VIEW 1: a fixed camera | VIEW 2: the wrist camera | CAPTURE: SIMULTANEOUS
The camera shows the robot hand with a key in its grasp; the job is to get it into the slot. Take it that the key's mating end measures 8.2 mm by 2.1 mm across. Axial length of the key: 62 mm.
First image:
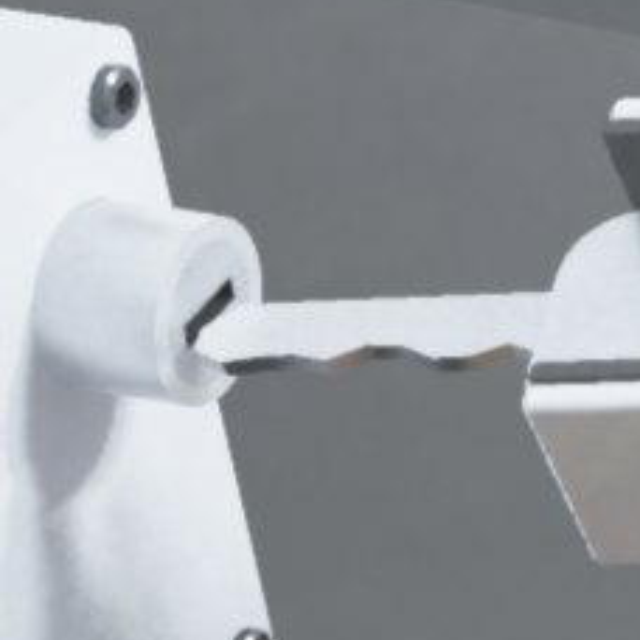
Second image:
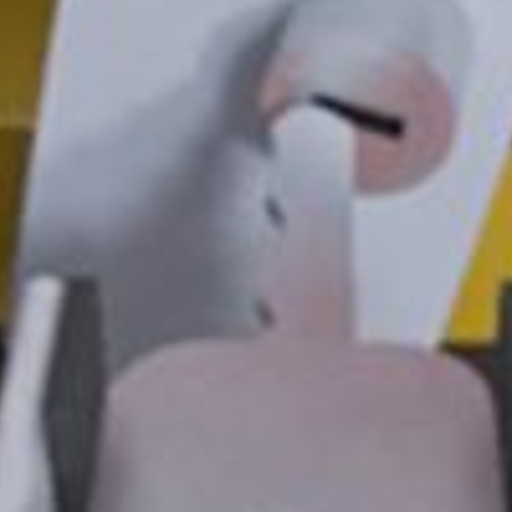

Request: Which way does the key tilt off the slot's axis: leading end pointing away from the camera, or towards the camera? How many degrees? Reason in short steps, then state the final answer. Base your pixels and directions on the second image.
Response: Leading end at (306,118)
30 mm back along its center line: (301,323)
If it were straight, that would be at (226,336)
The difference has a component of 31.1 px towards the camera
At about 9.32 px/mm, that's 31.1 / 9.32 = 3.3 mm
Its tail end leans asin(3.3 / 30) = 6° that way, so its leading end points away from the camera
Answer: away, 6°
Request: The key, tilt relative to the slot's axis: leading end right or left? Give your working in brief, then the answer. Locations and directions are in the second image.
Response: Leading end at (306,118)
30 mm back along its center line: (301,323)
If it were straight, that would be at (226,336)
The difference has a component of 66.5 px right
At about 13.0 px/mm, that's 66.5 / 13.0 = 5.1 mm
Its tail end leans asin(5.1 / 30) = 10° that way, so its leading end points left
Answer: left
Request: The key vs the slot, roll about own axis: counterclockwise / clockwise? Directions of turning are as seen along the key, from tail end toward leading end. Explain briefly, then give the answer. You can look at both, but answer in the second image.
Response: Across its leading end, its midline runs from (292,118) to (319,118)
Matched to the slot, that would run from (292,115) to (319,120)
So it's rolled about 13° counterclockwise
Answer: counterclockwise
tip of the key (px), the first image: (202,346)
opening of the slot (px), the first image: (208,312)
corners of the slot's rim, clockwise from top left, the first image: (230,274), (235,297), (187,350), (181,327)
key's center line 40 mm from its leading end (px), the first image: (610,330)
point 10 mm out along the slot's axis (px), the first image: (303,328)
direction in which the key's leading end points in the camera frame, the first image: [-0.99, 0.04, 0.17]
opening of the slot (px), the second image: (358,116)
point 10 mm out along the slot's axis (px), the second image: (337,182)
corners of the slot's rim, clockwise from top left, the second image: (315,91), (407,119), (400,142), (309,114)
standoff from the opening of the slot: 1.8 mm
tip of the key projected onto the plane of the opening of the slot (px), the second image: (310,106)
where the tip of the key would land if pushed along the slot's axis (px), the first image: (185,343)
